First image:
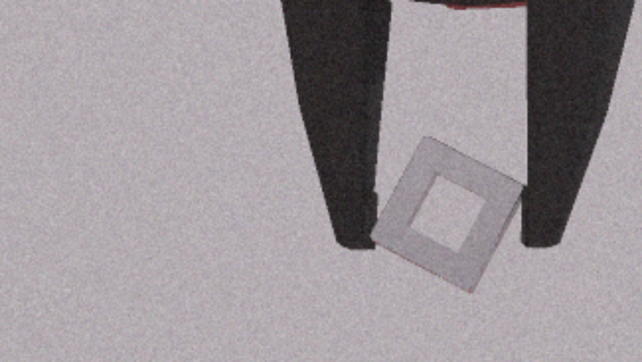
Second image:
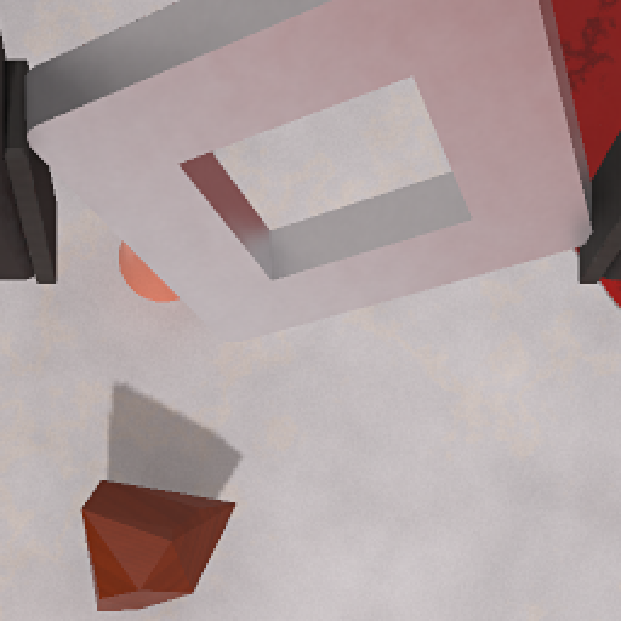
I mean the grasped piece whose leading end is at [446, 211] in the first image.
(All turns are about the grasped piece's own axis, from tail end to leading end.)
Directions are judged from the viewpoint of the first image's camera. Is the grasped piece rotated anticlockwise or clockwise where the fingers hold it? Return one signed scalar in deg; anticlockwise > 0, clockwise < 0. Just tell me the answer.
-27

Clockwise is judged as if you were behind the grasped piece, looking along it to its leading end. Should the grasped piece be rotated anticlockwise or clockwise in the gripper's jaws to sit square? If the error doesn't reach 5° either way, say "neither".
Clockwise
